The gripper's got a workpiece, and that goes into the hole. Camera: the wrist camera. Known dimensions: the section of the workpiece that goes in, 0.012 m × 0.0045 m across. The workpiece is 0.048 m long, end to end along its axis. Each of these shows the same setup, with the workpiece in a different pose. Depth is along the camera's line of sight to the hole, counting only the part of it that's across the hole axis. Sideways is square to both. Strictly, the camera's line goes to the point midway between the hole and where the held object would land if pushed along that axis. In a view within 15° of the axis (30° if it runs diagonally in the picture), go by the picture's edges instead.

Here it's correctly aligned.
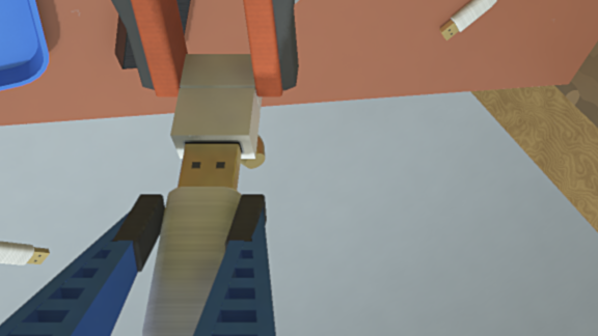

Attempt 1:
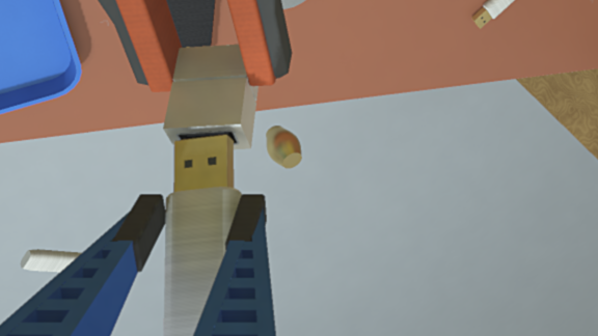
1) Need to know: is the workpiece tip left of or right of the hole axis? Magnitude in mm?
Left, 0.8 mm
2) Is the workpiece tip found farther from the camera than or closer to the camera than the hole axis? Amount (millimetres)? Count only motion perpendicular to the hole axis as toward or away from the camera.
Closer, 2.1 mm

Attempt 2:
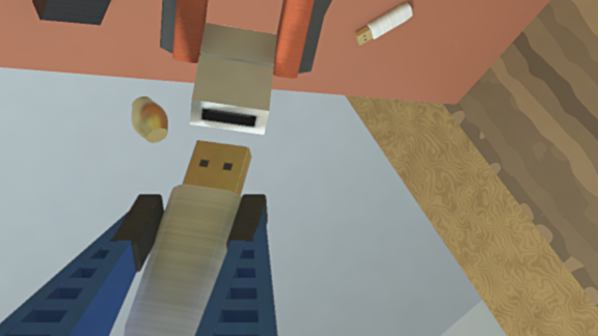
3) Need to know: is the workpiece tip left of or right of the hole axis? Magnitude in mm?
0.0 mm
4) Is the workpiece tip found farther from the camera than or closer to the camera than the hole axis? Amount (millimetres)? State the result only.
0.0 mm

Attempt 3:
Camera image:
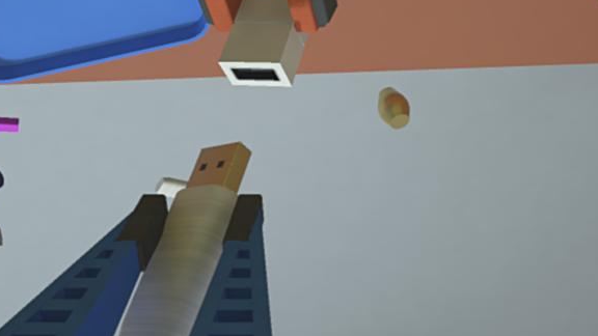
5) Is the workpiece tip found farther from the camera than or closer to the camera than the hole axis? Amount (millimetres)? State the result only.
Closer, 11.7 mm

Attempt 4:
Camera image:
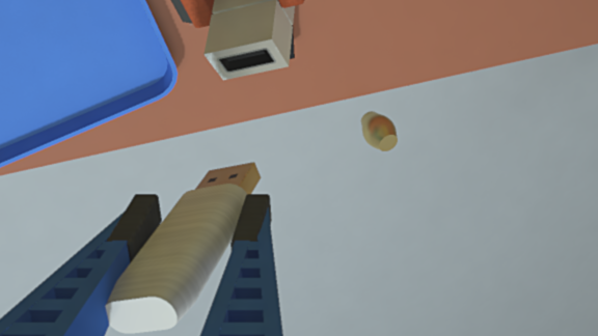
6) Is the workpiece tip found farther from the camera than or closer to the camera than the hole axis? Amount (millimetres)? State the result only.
Farther, 12.8 mm

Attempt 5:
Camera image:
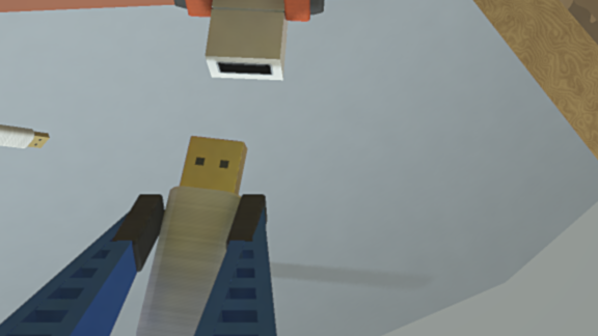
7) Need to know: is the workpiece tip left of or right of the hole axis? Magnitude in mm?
Left, 3.7 mm
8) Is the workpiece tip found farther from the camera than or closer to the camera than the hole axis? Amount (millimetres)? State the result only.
Closer, 2.9 mm

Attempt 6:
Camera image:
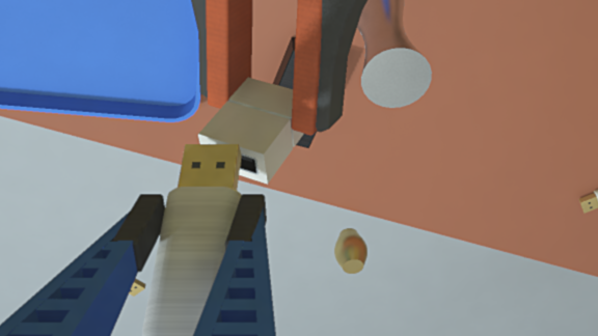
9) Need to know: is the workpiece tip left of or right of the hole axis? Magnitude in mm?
Left, 4.9 mm
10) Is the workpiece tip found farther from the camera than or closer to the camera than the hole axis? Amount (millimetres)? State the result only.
Closer, 4.4 mm

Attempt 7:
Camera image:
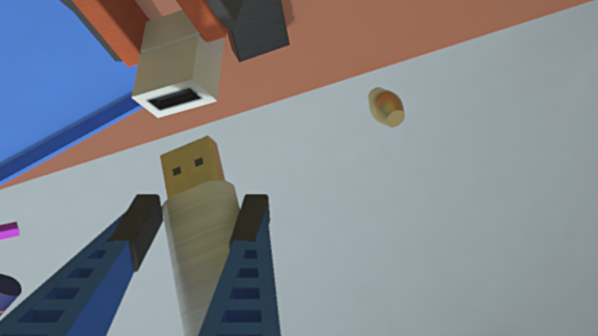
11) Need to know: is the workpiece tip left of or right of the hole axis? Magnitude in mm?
Right, 4.6 mm
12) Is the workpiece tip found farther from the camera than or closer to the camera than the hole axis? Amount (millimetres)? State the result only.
Closer, 4.4 mm
